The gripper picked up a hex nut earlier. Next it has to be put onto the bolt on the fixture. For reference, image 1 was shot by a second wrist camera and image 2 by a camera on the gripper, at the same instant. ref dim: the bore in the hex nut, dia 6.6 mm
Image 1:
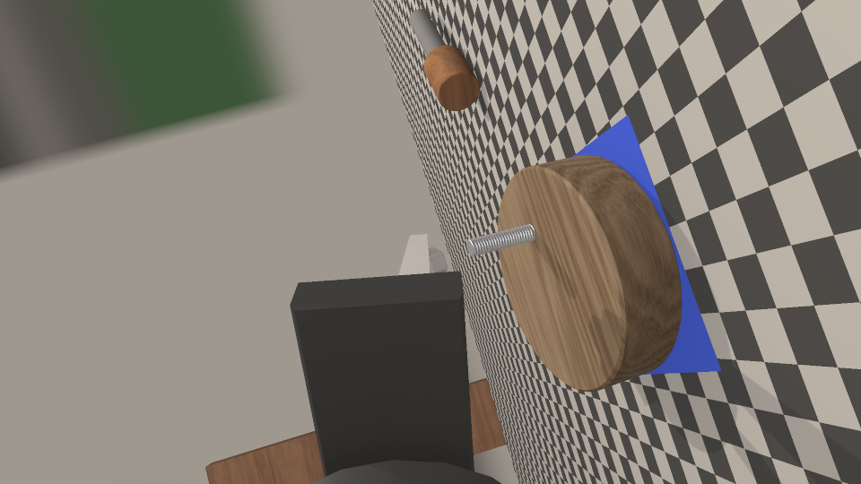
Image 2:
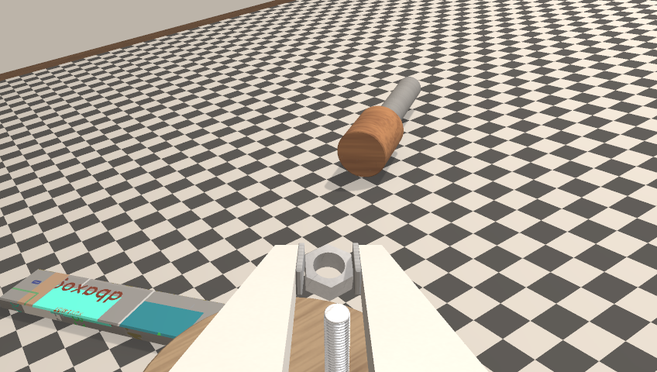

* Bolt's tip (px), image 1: (470, 248)
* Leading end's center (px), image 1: (439, 262)
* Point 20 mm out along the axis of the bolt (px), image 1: (412, 262)
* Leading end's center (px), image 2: (327, 279)
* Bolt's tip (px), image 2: (337, 312)
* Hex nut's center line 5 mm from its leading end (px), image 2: (329, 265)
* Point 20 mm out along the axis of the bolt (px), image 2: (337, 247)
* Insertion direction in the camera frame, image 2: [0.01, 0.79, 0.61]
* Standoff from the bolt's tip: 0.0114 m
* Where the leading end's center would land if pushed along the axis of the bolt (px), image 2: (328, 315)
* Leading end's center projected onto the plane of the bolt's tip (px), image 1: (471, 254)
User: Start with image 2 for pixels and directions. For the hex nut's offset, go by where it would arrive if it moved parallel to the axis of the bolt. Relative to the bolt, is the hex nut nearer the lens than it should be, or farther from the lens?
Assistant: Nearer
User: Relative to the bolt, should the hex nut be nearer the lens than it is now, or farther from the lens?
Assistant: Farther
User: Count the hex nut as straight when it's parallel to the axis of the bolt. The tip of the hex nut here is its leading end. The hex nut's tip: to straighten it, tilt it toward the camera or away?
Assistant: Toward, by 9°.
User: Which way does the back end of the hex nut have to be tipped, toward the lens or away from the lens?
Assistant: Away from the lens
